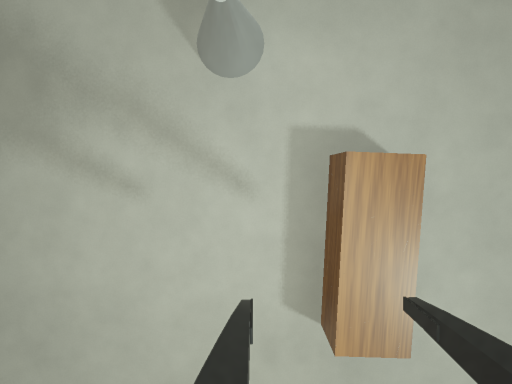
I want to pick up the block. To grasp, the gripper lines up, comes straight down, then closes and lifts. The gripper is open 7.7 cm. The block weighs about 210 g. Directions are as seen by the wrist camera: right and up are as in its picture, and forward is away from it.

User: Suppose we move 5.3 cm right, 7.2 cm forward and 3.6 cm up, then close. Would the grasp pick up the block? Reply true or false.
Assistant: true

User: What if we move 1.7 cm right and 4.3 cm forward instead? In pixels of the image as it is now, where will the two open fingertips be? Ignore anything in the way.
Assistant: [279, 278] and [394, 277]

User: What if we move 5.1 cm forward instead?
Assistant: [253, 275] and [364, 273]
